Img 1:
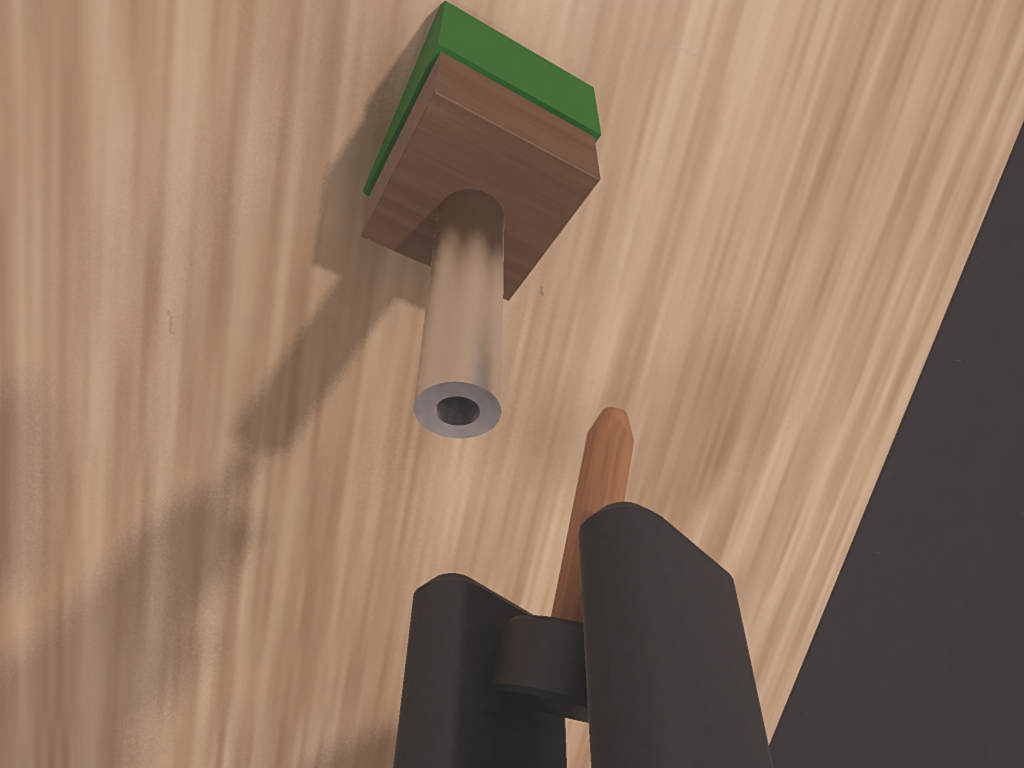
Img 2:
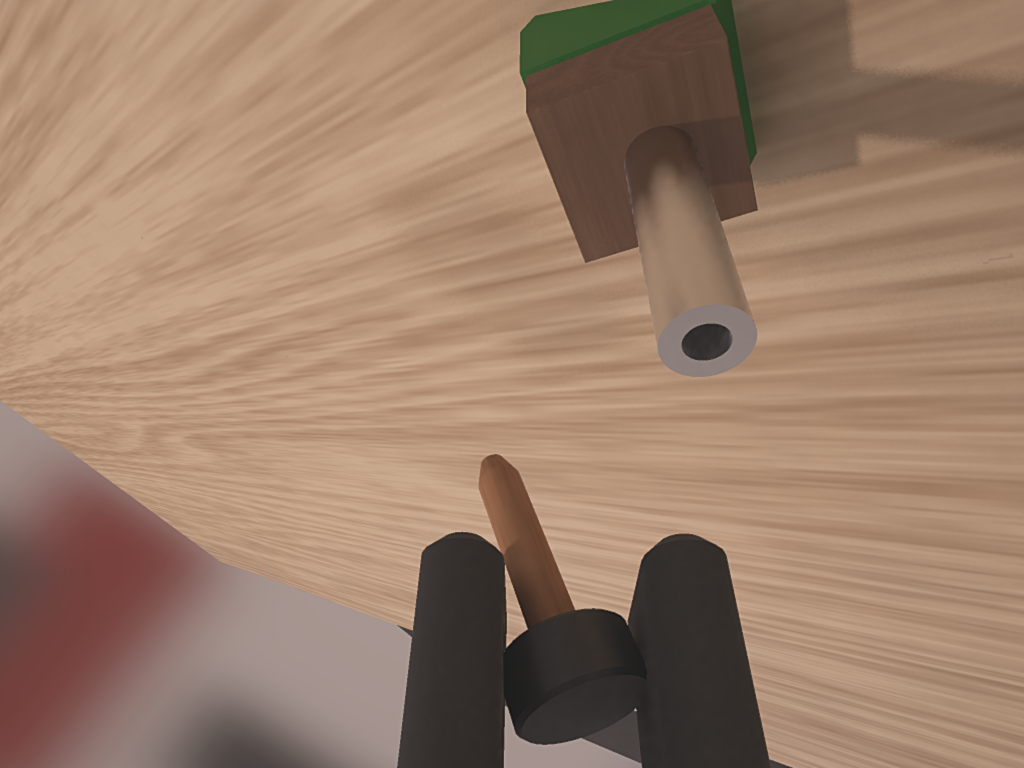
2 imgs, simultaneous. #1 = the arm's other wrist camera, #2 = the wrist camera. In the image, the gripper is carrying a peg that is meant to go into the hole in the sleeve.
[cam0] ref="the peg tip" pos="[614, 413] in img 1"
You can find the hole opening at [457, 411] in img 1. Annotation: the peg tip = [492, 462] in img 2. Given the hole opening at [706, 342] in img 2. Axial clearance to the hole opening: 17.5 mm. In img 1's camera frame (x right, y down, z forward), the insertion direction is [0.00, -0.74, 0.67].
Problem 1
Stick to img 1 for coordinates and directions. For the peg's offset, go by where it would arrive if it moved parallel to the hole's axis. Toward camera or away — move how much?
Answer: 20.0 mm away from the camera.
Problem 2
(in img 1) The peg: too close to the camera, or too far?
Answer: Too close
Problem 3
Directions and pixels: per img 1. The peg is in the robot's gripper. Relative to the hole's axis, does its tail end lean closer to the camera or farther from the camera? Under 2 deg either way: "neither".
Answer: farther
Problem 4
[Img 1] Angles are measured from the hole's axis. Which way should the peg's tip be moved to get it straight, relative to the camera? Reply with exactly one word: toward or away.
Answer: away
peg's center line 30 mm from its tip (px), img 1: [562, 701]
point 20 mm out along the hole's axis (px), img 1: [449, 530]
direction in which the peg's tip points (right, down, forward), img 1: [0.23, -0.85, 0.48]
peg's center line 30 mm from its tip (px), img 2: [583, 703]
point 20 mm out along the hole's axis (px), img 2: [737, 461]
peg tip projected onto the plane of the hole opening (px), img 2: [496, 361]
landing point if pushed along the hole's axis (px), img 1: [601, 307]
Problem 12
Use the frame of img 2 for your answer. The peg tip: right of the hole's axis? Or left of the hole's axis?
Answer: left
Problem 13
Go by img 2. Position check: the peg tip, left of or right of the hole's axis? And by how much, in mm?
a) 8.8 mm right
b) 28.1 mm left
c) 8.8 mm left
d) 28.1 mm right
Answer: b
